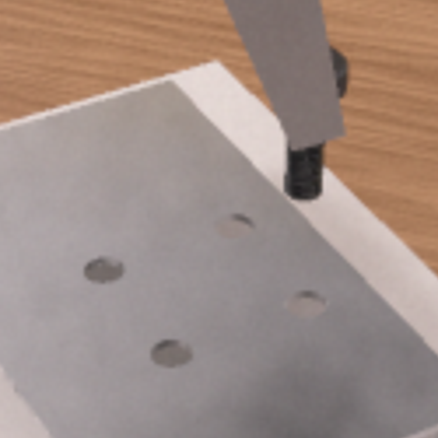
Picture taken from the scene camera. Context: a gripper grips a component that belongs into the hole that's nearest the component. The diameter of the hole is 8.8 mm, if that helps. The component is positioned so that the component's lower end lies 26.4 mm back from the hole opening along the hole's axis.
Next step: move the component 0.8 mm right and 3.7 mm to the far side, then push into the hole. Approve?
No. That move goes the wrong way. Swing the component's top 2° left, pivoting on its tip. Move the component 0.8 mm right and 3.7 mm to the near side. Then slide it straight in.
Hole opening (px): (306, 304)
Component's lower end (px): (302, 191)
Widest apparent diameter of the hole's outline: 42 px
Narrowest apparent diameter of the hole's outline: 26 px
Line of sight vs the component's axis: 55°
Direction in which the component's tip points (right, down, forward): [-0.09, 0.81, 0.58]
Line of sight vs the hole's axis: 51°
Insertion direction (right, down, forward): [-0.05, 0.80, 0.60]
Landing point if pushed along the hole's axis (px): (302, 293)
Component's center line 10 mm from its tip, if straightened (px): (303, 151)
